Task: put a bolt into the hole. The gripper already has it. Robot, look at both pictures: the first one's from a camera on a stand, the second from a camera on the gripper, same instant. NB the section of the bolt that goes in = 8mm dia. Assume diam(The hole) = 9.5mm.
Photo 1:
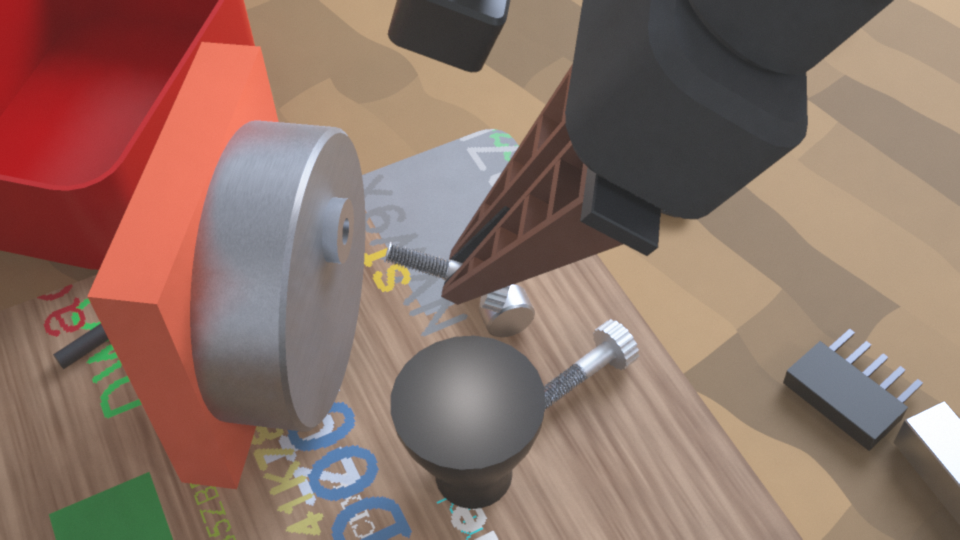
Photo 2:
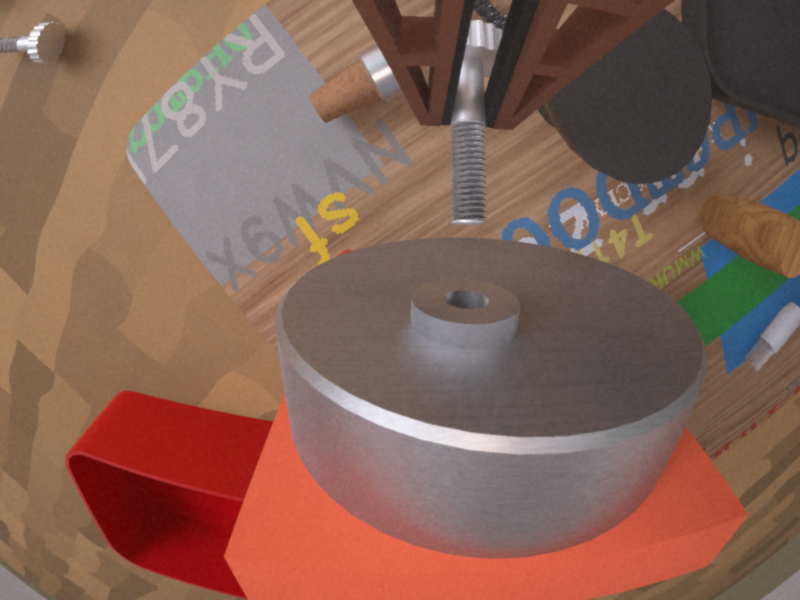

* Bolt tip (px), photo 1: [386, 252]
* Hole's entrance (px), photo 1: [345, 231]
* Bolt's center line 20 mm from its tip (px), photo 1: [440, 268]
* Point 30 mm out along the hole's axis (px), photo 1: [429, 239]
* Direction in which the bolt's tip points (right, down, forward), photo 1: [-0.95, -0.28, -0.13]
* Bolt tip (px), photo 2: [469, 223]
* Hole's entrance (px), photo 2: [466, 299]
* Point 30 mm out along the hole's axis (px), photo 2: [475, 154]
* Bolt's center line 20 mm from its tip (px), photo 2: [468, 135]
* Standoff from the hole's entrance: 14.2 mm
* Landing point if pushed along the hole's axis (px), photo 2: [465, 284]
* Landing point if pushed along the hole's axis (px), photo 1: [348, 248]

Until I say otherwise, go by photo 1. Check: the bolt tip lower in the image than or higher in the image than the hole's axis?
Lower

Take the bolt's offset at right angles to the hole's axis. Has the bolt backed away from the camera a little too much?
Yes

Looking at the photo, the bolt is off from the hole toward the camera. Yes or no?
No

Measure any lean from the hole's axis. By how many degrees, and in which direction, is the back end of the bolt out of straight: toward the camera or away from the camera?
14.4°, away from the camera

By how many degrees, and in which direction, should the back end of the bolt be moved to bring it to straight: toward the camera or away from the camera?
14.4°, toward the camera

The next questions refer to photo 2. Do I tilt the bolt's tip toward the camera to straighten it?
No.

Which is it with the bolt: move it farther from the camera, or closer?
Move it closer to the camera, 8.4 mm.

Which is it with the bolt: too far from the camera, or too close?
Too far from the camera, 8.4 mm.
